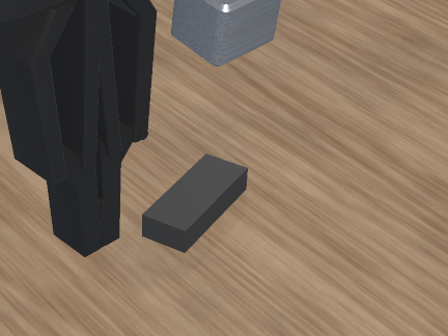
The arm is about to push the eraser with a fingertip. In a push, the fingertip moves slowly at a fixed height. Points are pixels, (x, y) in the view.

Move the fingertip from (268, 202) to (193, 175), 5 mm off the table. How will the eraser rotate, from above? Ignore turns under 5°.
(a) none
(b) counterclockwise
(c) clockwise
b

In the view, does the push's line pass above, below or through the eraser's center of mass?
Above it

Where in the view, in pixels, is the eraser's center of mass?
(195, 201)
